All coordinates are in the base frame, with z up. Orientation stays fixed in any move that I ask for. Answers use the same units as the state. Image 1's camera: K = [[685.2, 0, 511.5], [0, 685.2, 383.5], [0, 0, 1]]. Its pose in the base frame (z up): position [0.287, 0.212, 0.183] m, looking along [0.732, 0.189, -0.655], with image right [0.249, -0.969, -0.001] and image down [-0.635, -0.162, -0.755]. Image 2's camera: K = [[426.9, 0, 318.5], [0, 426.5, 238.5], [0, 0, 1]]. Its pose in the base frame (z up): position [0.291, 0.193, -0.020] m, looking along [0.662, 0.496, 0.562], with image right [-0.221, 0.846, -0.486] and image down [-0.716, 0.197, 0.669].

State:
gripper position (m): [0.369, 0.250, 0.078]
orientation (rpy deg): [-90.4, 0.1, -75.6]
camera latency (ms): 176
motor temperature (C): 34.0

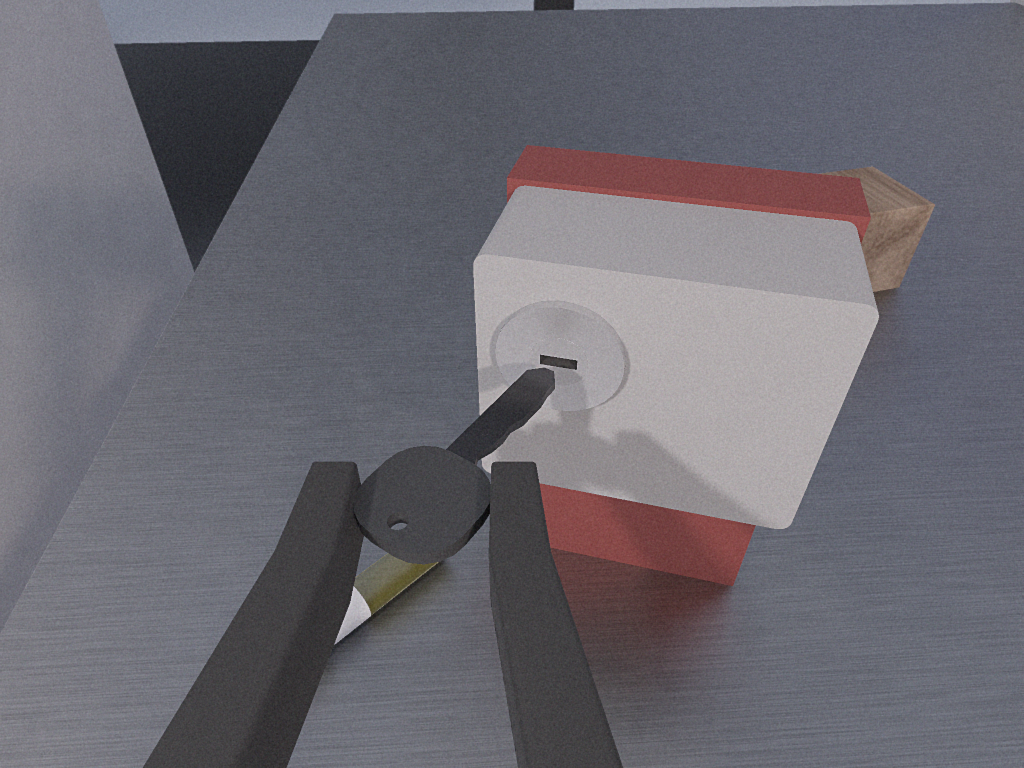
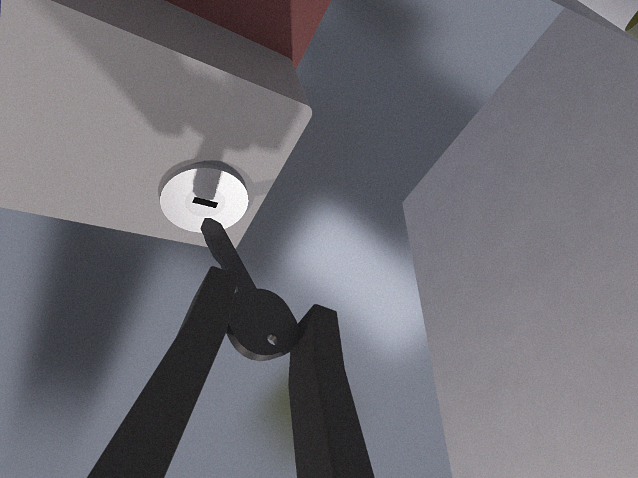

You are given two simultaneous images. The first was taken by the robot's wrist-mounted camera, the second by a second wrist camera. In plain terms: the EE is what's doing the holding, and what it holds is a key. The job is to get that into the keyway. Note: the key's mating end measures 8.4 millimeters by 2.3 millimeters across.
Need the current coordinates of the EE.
[0.369, 0.250, 0.078]
